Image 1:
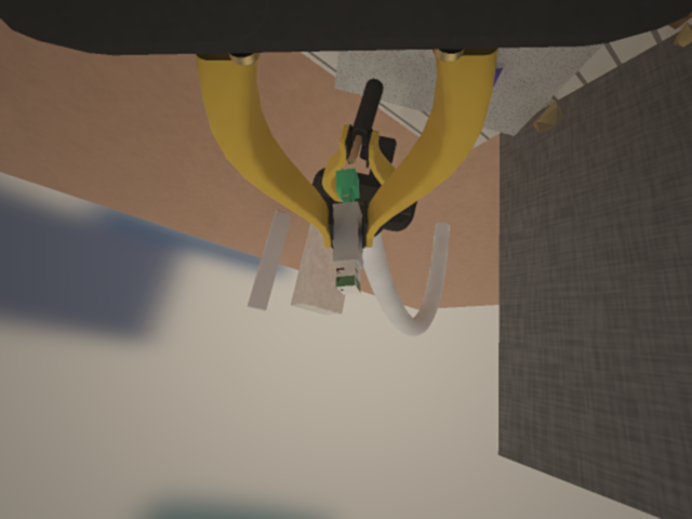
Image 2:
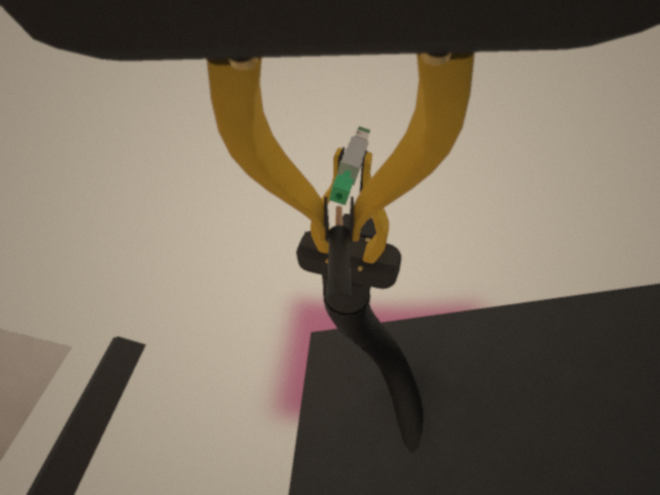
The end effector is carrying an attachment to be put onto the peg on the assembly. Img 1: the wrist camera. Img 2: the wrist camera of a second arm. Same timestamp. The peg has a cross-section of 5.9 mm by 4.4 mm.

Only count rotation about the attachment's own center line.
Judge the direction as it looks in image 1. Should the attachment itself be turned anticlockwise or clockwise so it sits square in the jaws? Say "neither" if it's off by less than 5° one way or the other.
clockwise
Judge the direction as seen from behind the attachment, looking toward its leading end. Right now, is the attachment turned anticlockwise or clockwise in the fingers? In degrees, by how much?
11° anticlockwise
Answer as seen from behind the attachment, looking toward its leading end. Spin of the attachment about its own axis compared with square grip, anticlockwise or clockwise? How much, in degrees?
11° anticlockwise
